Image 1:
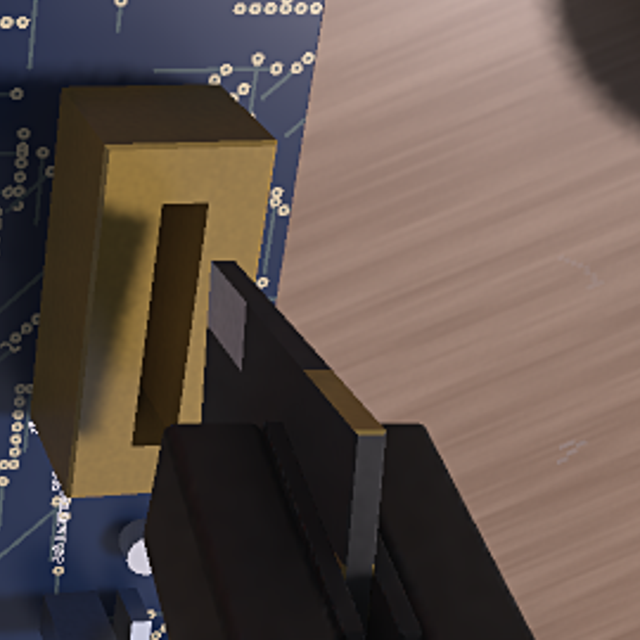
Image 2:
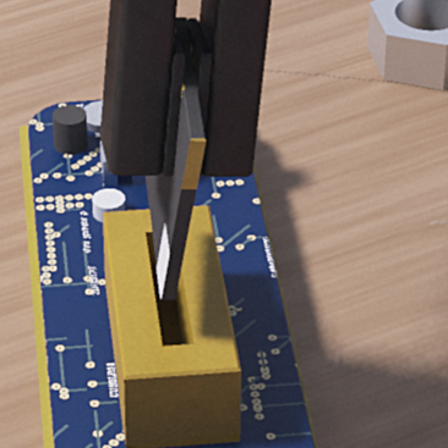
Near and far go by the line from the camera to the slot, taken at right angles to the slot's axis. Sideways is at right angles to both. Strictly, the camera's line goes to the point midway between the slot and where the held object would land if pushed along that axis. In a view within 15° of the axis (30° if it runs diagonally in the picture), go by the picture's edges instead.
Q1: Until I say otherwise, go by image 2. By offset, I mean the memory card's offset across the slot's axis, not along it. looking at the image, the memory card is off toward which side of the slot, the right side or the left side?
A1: the left side
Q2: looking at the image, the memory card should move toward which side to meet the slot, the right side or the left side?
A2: the right side
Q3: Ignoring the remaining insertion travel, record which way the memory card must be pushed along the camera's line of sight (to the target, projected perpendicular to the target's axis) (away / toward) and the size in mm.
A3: Toward, 1 mm
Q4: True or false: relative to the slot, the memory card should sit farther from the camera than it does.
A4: False
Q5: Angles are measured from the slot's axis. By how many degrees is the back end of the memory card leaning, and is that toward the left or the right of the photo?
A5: 7°, toward the right.
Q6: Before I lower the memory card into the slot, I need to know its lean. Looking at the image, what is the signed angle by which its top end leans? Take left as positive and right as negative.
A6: -7°
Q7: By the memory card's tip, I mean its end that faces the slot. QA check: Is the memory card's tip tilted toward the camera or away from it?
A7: The tip is tilted 9° away from the camera.
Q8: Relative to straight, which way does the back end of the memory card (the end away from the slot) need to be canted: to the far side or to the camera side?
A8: Far side
